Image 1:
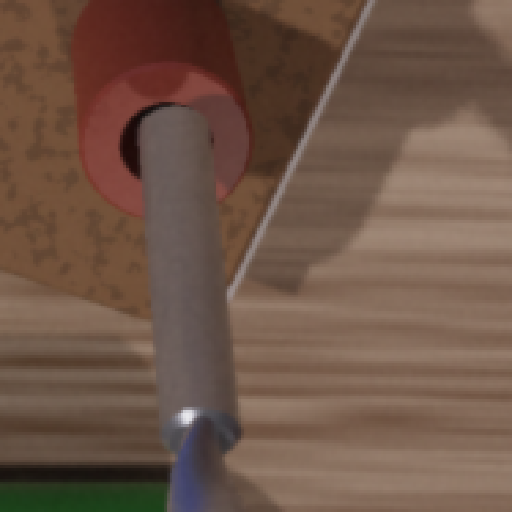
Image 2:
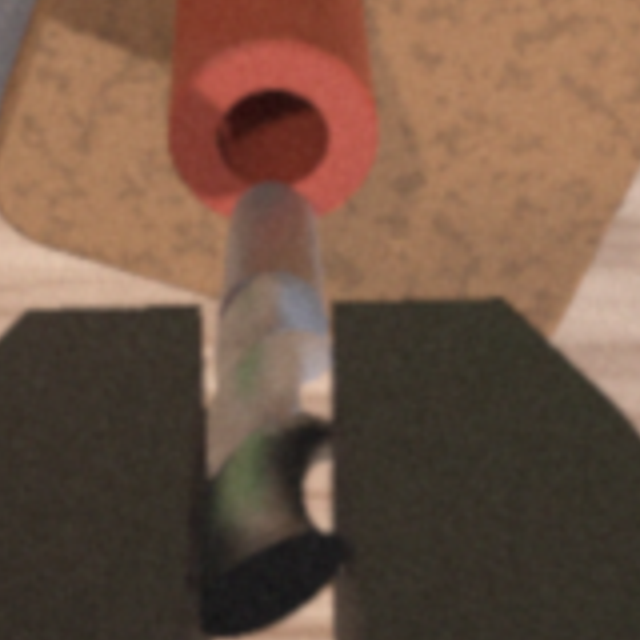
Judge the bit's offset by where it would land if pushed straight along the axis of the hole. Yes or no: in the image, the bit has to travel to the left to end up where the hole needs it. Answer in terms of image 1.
Yes
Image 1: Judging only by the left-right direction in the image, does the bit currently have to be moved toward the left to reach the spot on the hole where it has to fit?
Yes
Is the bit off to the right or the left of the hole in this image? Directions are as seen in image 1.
The right
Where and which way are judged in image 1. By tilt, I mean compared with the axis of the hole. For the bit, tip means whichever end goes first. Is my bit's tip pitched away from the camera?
No.
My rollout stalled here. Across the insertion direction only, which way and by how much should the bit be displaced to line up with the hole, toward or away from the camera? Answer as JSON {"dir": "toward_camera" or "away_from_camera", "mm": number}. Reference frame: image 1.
{"dir": "away_from_camera", "mm": 3.7}
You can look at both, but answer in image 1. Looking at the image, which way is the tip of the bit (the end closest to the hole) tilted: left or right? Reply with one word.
right
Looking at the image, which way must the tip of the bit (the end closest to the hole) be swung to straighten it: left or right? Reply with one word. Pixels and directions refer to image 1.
left
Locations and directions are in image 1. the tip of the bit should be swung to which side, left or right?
left
